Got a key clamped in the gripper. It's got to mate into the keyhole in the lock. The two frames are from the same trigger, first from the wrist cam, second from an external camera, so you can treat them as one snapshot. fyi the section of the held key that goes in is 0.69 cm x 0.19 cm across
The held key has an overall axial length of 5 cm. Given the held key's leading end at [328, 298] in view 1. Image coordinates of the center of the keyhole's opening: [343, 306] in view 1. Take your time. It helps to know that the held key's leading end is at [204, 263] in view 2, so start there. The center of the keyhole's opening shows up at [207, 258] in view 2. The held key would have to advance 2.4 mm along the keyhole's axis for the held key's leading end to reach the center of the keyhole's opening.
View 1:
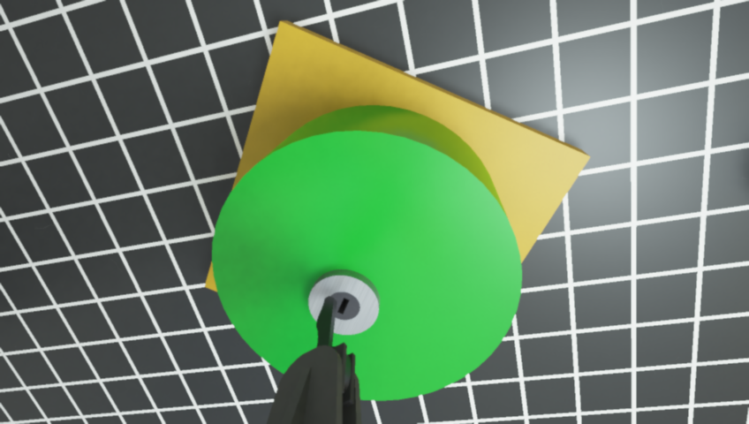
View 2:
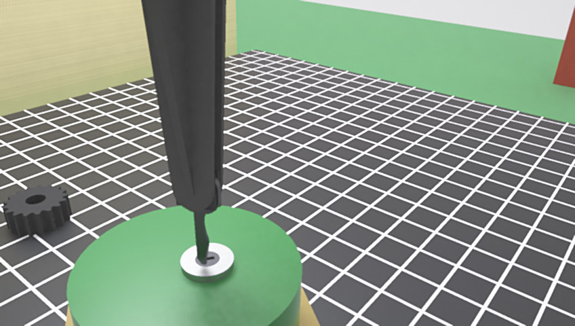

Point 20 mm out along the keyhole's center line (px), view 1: [333, 340]
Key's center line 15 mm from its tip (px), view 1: [324, 325]
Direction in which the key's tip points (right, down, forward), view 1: [0.00, -0.45, 0.89]
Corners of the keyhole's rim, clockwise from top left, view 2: [199, 258], [214, 256], [214, 259], [200, 261]
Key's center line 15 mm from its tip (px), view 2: [202, 237]
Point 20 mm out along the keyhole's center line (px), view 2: [205, 226]
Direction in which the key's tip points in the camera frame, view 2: [0.00, 0.94, 0.34]
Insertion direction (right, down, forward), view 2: [-0.03, 0.89, 0.46]
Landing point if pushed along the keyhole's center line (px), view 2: [204, 267]
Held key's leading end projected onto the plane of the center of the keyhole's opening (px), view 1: [329, 295]
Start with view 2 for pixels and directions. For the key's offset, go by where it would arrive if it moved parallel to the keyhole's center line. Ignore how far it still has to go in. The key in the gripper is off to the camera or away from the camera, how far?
To the camera, 6.6 mm.
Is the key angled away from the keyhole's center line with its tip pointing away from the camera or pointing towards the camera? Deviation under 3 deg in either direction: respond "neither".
Towards
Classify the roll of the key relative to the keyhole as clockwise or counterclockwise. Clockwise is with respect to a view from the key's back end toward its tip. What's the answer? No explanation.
Clockwise
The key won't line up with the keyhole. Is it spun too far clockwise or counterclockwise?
It's spun 36° too far clockwise.
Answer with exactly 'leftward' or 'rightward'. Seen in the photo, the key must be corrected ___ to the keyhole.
rightward
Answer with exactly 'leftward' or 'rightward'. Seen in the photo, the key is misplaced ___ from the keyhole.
leftward
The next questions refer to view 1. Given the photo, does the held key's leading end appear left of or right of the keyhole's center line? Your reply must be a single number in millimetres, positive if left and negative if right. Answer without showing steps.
+6.2
